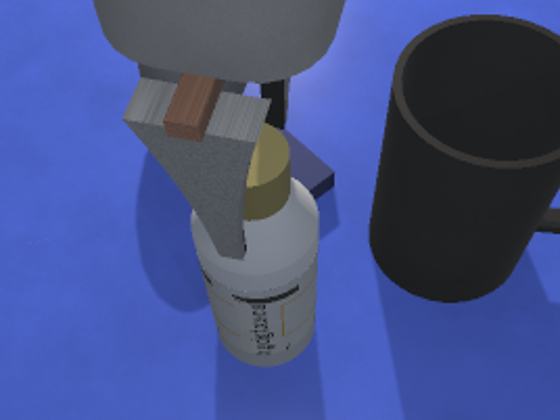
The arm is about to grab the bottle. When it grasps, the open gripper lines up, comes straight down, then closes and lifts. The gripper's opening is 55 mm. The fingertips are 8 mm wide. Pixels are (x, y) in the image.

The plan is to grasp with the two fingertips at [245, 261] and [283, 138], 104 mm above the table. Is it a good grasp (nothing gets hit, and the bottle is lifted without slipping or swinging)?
Yes.
